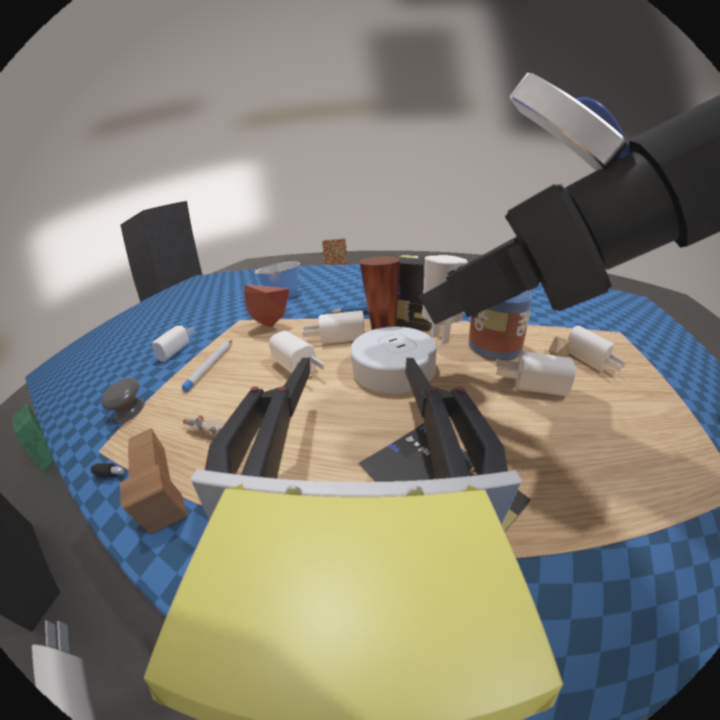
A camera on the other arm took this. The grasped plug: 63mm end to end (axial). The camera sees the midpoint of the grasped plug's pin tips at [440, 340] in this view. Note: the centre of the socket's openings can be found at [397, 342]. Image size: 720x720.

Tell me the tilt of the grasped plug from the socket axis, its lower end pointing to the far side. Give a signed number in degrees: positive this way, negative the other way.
-1

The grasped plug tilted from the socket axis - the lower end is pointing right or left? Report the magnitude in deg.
Left, 3°

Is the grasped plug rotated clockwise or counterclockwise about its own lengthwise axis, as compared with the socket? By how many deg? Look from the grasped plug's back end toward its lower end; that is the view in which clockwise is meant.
Clockwise, 1°

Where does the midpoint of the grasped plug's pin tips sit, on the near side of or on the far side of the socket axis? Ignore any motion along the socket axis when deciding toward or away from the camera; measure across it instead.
Near side

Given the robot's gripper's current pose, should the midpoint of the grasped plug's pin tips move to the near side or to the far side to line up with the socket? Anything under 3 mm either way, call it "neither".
Far side

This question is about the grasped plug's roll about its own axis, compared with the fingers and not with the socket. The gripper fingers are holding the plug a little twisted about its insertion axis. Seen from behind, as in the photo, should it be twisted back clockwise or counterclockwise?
Counterclockwise

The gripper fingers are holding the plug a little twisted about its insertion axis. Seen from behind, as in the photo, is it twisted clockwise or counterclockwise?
Clockwise

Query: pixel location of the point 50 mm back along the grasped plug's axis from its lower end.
[445, 277]

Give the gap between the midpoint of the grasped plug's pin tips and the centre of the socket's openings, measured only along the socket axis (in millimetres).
9.0 mm

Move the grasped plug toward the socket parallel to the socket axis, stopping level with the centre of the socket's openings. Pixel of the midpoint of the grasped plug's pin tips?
[439, 350]
